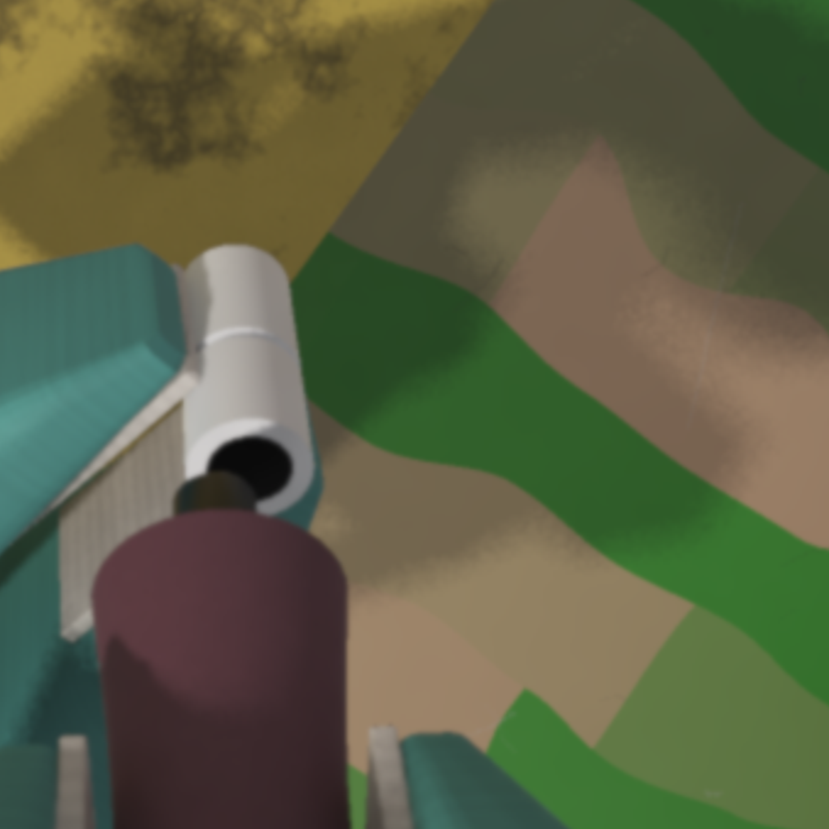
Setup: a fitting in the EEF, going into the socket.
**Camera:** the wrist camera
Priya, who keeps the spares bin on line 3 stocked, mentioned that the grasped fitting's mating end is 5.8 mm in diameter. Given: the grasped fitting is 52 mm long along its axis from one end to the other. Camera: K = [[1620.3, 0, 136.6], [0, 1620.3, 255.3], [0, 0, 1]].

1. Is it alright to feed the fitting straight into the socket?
No. Swing the fitting's tail end 4° toward the camera, pivoting on its tip. Shift the fitting 2.6 mm right and 1.2 mm away from the camera. Then slide it straight in.
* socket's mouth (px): (249,469)
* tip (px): (214,500)
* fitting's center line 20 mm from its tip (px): (227,742)
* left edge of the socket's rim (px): (205,472)
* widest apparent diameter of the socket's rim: 88 px
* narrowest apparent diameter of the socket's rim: 67 px
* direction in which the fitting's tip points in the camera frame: [0.00, -0.60, 0.80]
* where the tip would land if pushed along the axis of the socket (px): (211,459)
